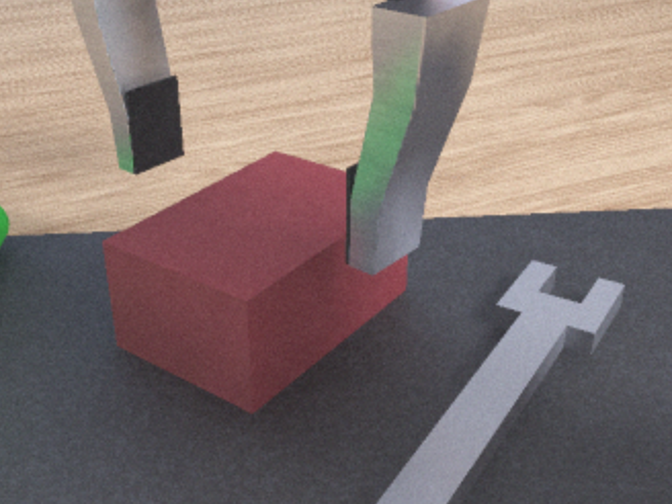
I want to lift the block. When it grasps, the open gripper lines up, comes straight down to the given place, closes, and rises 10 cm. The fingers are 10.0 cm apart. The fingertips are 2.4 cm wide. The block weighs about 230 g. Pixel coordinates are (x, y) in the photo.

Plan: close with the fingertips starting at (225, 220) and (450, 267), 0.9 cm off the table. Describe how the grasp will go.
It's held firmly, and lifts cleanly.
